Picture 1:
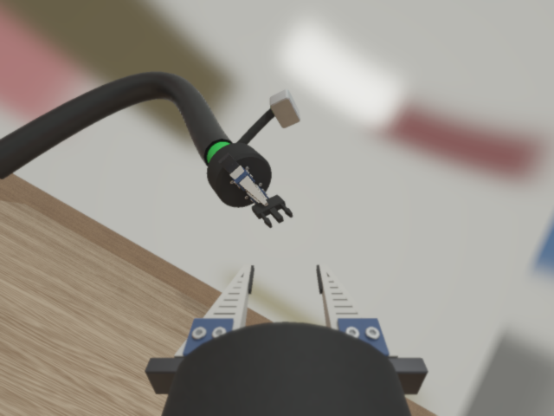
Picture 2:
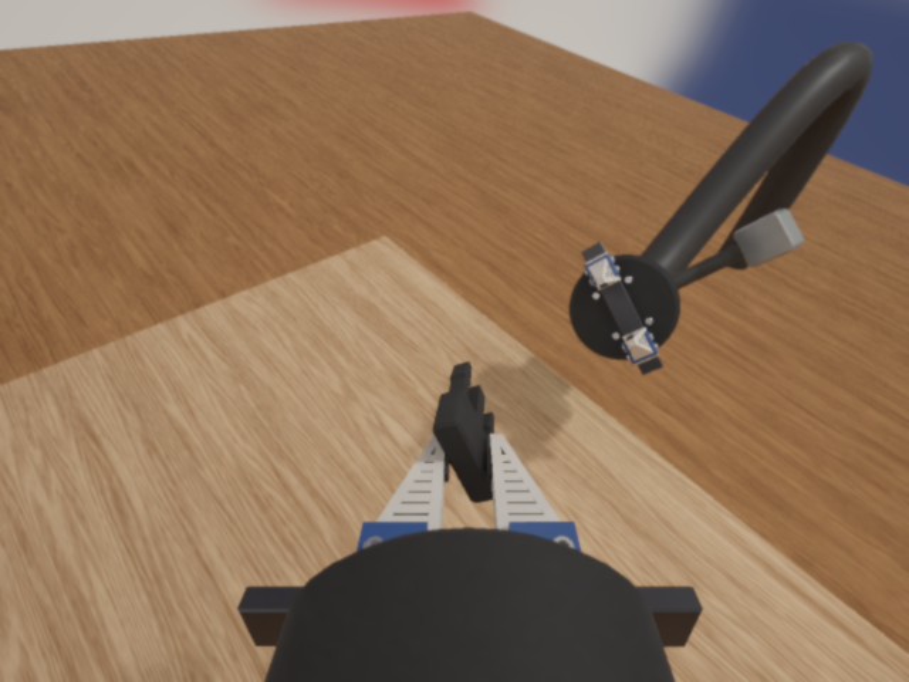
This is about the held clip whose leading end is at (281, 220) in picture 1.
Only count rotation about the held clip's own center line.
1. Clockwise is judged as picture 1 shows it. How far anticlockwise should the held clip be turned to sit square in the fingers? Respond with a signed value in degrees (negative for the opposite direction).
21
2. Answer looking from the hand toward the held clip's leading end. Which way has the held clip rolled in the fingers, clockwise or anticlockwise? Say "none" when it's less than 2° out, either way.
anticlockwise
